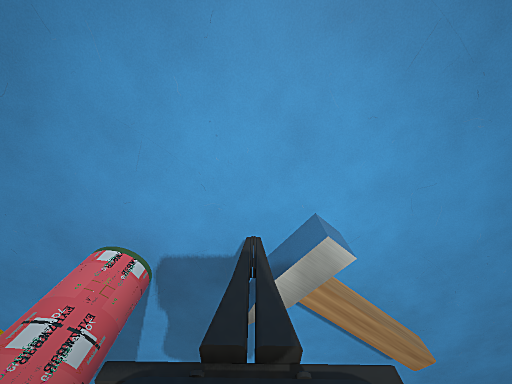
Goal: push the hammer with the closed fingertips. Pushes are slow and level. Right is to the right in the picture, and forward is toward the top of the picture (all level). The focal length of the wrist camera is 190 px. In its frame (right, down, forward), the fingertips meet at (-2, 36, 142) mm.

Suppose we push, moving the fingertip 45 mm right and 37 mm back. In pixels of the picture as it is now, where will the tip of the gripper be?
(308, 277)

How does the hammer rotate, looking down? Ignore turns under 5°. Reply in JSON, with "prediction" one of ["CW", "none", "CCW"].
{"prediction": "none"}

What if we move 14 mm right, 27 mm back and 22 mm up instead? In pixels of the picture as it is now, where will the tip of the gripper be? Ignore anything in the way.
(273, 292)

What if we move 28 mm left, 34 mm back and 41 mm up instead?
(207, 326)
